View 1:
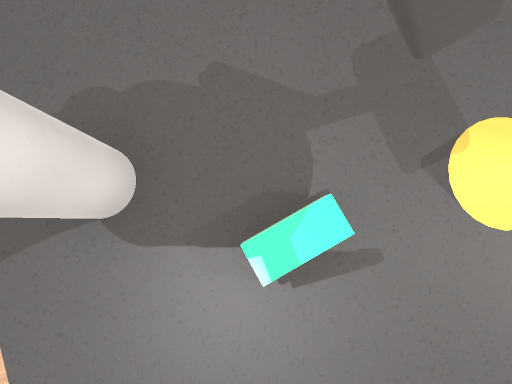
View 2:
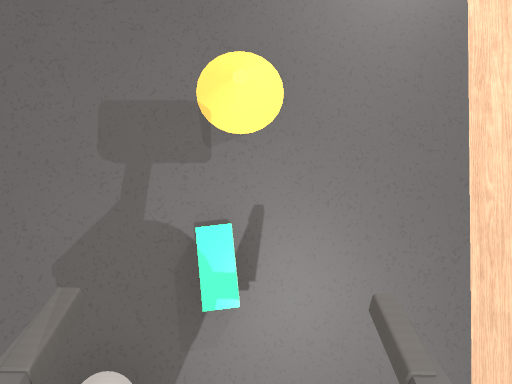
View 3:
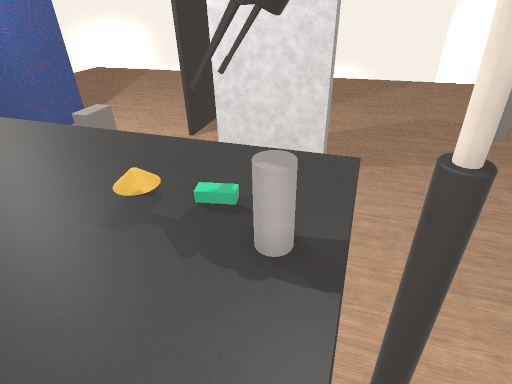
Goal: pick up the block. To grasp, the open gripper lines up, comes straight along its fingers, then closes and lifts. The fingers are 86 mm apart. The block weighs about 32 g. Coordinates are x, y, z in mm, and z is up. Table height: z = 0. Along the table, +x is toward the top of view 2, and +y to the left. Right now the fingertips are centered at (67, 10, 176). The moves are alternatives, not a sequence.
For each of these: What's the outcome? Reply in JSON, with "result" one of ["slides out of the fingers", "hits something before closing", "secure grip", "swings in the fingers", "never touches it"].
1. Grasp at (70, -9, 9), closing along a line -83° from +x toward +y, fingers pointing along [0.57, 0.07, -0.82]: {"result": "hits something before closing"}
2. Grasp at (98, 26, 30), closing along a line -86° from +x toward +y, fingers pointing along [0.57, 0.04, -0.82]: {"result": "never touches it"}
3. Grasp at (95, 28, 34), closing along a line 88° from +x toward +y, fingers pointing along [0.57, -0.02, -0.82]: {"result": "never touches it"}
